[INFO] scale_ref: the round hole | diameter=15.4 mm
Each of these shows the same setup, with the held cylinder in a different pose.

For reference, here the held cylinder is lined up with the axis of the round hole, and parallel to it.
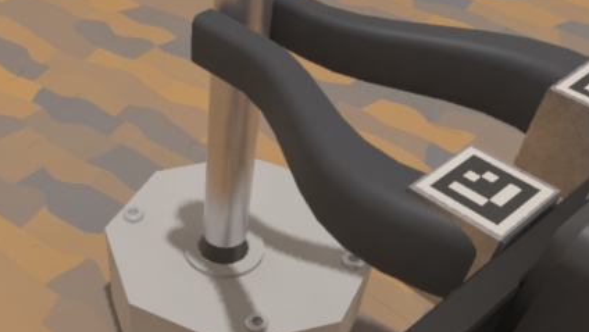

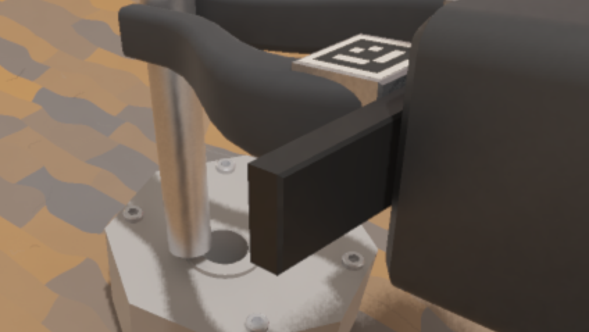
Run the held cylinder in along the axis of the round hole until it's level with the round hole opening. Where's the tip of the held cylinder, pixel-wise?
[190, 253]

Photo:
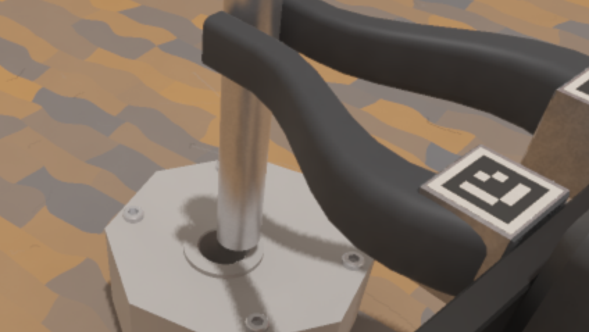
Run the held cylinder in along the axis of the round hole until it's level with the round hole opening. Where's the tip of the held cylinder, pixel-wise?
[237, 246]

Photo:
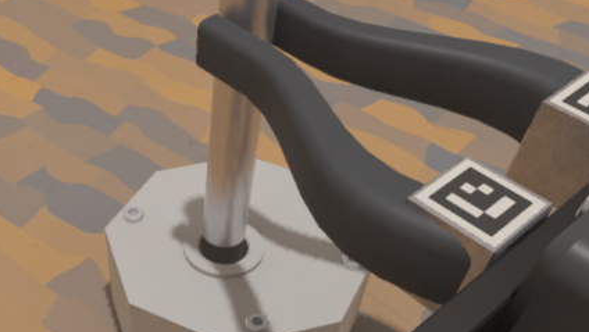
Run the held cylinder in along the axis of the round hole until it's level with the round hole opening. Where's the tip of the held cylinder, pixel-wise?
[223, 239]

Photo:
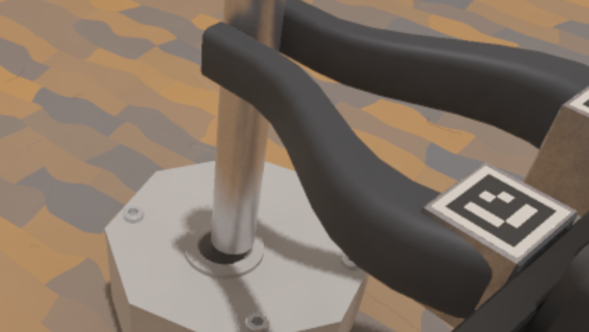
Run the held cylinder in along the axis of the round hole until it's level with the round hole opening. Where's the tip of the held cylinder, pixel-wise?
[231, 247]

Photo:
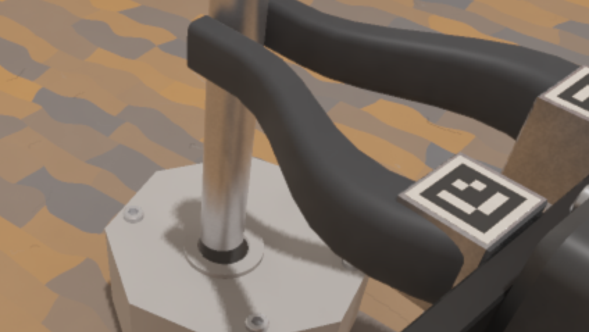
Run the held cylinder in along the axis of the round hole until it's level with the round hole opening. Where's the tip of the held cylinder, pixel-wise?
[221, 244]

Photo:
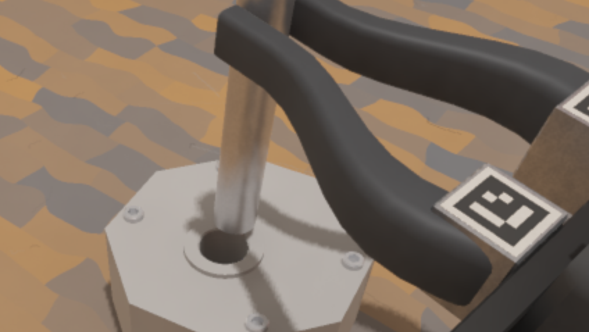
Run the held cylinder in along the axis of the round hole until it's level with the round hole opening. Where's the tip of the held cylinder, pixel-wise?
[233, 229]

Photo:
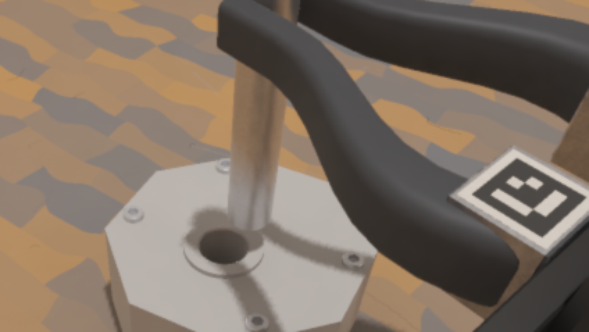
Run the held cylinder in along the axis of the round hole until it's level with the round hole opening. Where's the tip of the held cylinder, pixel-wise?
[246, 241]
